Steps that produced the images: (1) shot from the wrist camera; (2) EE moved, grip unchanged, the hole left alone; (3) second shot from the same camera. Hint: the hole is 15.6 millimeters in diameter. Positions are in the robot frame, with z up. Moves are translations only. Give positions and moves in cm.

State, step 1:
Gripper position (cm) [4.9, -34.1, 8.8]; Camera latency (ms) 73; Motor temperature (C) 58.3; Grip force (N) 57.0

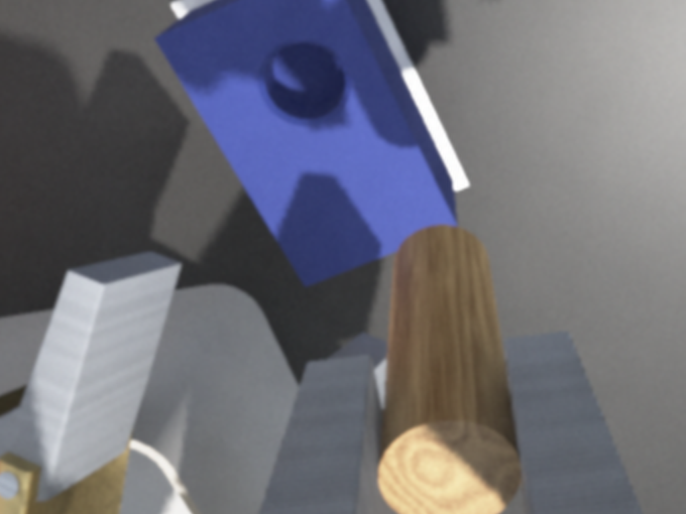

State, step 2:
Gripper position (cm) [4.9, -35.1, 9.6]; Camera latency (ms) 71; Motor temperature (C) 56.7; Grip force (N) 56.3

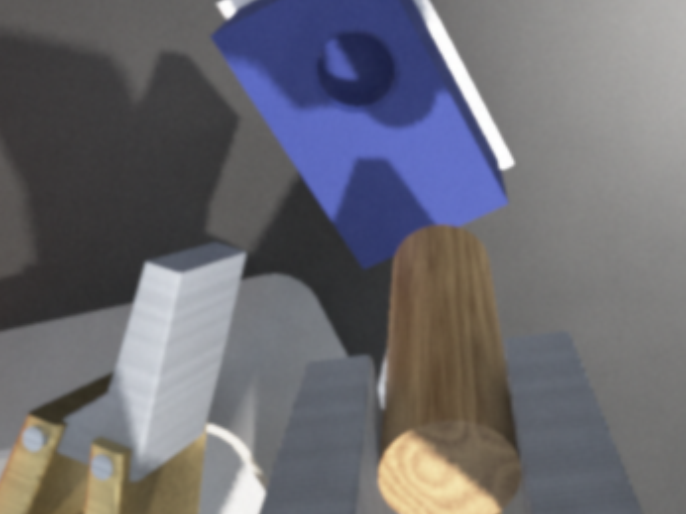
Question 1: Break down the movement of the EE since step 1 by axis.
[0.0, -1.0, 0.8]

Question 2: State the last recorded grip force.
56.3 N

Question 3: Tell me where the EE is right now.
[4.9, -35.1, 9.6]
